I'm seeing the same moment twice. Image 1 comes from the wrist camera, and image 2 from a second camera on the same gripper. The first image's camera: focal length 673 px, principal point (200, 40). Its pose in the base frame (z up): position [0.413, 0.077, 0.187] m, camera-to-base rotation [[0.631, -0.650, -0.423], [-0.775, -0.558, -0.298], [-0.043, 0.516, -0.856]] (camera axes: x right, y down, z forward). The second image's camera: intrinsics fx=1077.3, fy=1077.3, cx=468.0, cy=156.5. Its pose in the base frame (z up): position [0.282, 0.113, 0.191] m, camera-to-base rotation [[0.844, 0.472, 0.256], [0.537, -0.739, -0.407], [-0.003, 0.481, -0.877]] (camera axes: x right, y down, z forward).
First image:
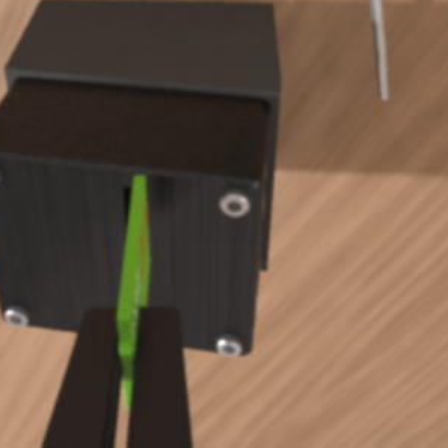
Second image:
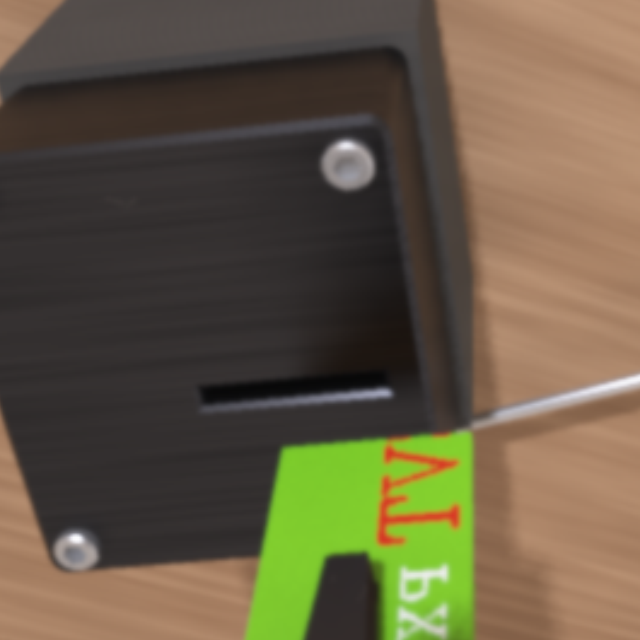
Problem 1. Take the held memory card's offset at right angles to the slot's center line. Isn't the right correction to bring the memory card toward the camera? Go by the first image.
No
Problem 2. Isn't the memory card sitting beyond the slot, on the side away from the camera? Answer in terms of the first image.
No
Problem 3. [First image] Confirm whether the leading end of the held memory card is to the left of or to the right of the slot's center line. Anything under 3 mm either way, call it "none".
none
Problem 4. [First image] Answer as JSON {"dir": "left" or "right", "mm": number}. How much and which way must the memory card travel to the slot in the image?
{"dir": "left", "mm": 1.4}
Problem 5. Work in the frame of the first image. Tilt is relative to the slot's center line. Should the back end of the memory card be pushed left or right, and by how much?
Left, 8°
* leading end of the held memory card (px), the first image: (142, 219)
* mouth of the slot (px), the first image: (132, 231)
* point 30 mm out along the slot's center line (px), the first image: (92, 354)
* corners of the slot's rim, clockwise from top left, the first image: (121, 188), (136, 189), (141, 270), (128, 268)
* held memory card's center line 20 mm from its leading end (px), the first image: (134, 303)
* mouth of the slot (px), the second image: (292, 390)
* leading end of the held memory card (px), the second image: (378, 444)
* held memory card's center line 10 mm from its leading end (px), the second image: (371, 507)
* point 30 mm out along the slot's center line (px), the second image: (245, 556)
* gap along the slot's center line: 7.0 mm
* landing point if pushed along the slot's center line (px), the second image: (382, 411)
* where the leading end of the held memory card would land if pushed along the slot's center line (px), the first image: (150, 195)
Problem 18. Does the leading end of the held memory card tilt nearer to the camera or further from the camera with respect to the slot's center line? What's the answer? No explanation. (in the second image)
nearer
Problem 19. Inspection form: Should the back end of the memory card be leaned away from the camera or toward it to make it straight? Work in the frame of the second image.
The back end should be leaned 8° toward the camera.
